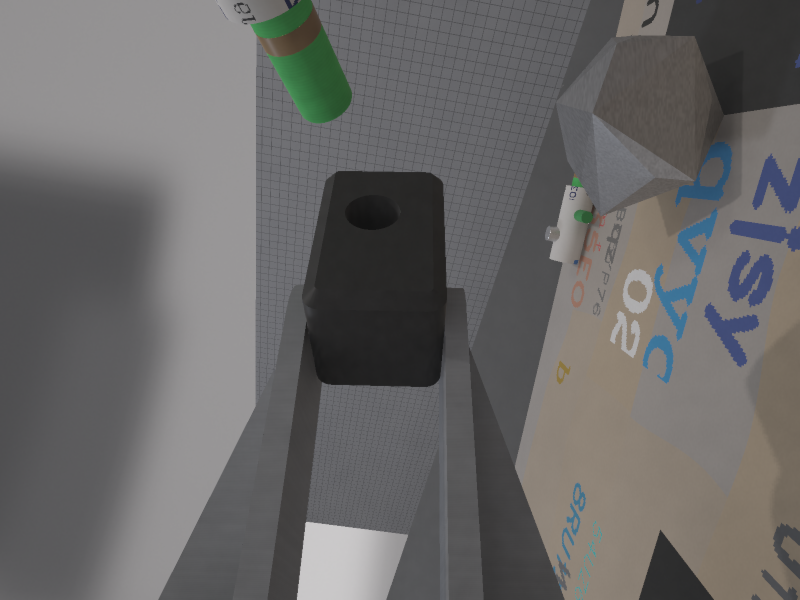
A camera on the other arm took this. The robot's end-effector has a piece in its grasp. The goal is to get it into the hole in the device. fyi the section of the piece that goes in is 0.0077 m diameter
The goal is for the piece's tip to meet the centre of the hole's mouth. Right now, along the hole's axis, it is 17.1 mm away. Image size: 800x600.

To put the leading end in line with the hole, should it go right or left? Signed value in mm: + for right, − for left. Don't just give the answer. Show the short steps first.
Leading end at (327, 103), hole at (372, 211)
Gap along the axis ≈ 17.1 mm
Pushed straight in, it lands at (337, 202)
Its miss has a component of 34.3 px left
Scale that way ≈ 6.3 px/mm
Offset = 34.3 / 6.3 = 5.4 mm
Answer: +5.4

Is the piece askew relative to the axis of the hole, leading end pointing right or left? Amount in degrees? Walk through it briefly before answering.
Leading end at (327, 103)
10 mm back along its center line: (295, 42)
If it were straight, that would be at (319, 29)
The difference has a component of 23.9 px left
At about 8.1 px/mm, that's 23.9 / 8.1 = 3.0 mm
Its tail end leans asin(3.0 / 10) = 17° that way, so its leading end points right
Answer: 17° right

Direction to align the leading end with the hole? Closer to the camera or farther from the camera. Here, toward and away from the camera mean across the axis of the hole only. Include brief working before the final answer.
Leading end at (327, 103), hole at (372, 211)
Gap along the axis ≈ 17.1 mm
Pushed straight in, it lands at (337, 202)
Its miss has a component of 11.3 px farther from the camera
Scale that way ≈ 3.92 px/mm
Offset = 11.3 / 3.92 = 2.9 mm
Answer: closer

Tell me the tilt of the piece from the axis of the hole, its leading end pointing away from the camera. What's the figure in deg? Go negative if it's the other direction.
+12
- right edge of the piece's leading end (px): (353, 95)
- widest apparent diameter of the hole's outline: 55 px
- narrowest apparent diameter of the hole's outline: 35 px
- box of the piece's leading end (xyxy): [301, 83, 353, 124]
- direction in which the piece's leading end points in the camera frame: [0.28, 0.47, 0.84]
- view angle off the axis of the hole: 52°
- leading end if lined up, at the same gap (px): (367, 112)
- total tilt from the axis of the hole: 21°
